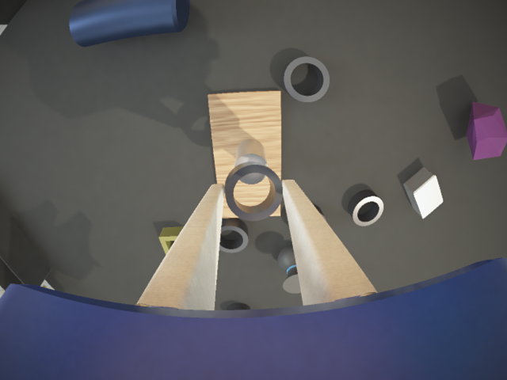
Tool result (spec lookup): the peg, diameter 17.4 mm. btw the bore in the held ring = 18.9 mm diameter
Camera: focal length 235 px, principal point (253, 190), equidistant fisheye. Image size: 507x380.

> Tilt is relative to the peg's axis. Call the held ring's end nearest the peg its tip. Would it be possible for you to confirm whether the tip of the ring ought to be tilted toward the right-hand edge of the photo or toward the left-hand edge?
It ought to be tilted toward the right-hand edge.

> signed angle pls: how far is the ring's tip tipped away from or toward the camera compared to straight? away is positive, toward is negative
+14°

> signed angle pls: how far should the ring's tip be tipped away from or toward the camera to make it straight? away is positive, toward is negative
-14°

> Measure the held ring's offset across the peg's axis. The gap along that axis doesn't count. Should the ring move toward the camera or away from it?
toward

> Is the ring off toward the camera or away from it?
away
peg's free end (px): (251, 169)
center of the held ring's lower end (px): (251, 187)
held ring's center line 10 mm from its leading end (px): (254, 193)
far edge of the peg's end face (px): (251, 184)
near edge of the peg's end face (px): (250, 153)
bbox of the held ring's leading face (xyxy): [224, 161, 276, 212]
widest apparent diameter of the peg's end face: 34 px
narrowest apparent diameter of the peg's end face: 31 px
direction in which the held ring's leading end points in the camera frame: [-0.15, -0.25, 0.96]
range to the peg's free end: 12.1 cm
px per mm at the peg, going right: 1.9
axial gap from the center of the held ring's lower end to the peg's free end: 10 mm
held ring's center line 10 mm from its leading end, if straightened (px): (251, 198)
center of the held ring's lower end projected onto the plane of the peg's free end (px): (250, 179)
